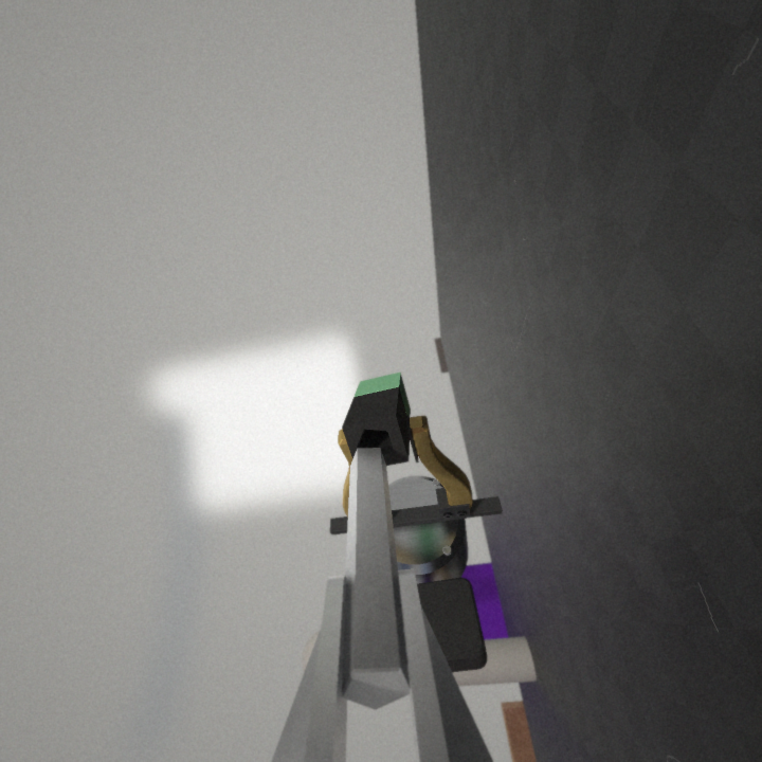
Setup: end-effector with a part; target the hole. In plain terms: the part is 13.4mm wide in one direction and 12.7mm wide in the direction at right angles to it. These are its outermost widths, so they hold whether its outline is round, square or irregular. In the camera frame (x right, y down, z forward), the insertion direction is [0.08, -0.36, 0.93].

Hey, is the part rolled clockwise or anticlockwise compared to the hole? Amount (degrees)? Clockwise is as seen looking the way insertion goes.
1° anticlockwise

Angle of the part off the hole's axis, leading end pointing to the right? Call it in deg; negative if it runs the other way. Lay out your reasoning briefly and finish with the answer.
Leading end at [368, 460]
50 mm back along its center line: [372, 581]
If it were straight, that would be at [343, 577]
The difference has a component of 29.5 px to the right
At about 4.17 px/mm, that's 29.5 / 4.17 = 7.1 mm
Its tail end leans asin(7.1 / 50) = 8° that way, so its leading end points to the left
Answer: -8

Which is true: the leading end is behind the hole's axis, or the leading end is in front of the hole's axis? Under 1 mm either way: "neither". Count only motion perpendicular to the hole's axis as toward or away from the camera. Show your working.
Leading end at [368, 460], hole at [375, 444]
Gap along the axis ≈ 4.7 mm
Pushed straight in, it lands at [370, 453]
Its miss has a component of 10.1 px away from the viewer
Scale that way ≈ 2.27 px/mm
Offset = 10.1 / 2.27 = 4.4 mm
Answer: behind
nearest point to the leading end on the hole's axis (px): [374, 451]
